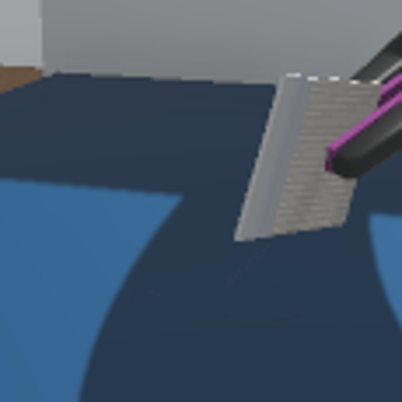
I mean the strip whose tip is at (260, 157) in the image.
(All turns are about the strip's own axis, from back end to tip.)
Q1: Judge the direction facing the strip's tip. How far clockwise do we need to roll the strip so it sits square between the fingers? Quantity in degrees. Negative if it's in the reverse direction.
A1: 4.7
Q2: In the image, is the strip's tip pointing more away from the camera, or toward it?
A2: toward
